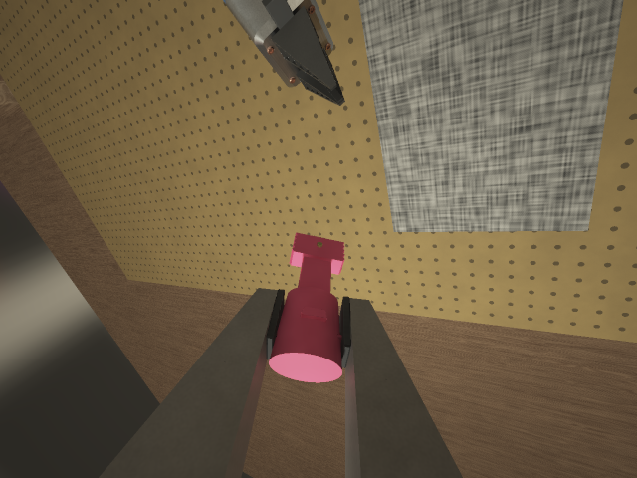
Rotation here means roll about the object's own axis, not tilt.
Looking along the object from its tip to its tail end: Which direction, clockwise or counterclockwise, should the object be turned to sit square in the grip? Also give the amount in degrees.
clockwise, 6.6 deg
